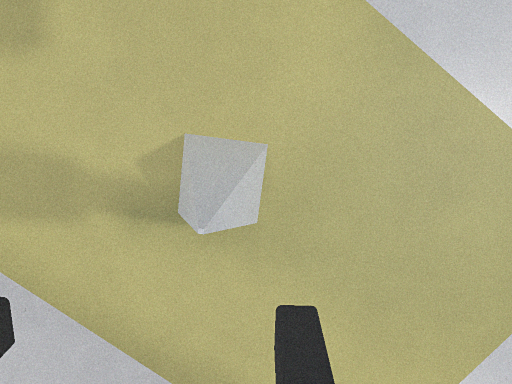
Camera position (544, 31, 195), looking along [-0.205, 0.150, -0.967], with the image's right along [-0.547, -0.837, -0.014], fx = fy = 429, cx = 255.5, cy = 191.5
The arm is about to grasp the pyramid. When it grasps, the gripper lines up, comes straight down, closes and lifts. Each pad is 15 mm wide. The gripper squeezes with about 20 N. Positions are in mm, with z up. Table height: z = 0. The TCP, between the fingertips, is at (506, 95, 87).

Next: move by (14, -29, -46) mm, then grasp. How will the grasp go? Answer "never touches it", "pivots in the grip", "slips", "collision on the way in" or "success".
success

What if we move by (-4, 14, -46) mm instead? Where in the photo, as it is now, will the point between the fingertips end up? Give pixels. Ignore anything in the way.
(153, 282)

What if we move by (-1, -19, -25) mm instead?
(212, 255)

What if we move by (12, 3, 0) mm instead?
(111, 295)

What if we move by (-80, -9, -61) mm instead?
(300, 370)

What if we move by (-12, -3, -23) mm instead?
(189, 307)

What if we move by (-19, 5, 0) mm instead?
(169, 380)

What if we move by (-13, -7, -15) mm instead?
(198, 316)
